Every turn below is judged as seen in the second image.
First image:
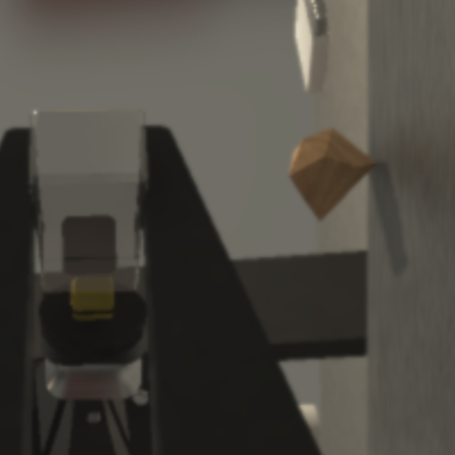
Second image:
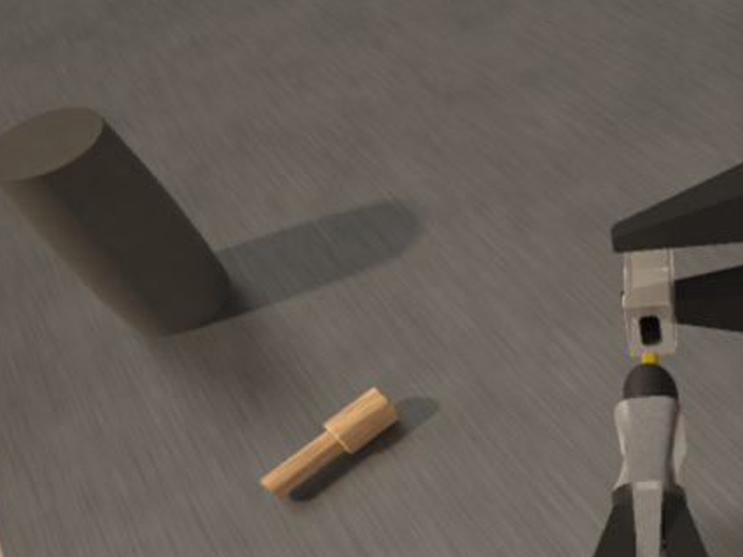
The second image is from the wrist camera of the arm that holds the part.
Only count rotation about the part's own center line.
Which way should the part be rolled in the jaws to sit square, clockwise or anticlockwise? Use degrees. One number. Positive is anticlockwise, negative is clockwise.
-6
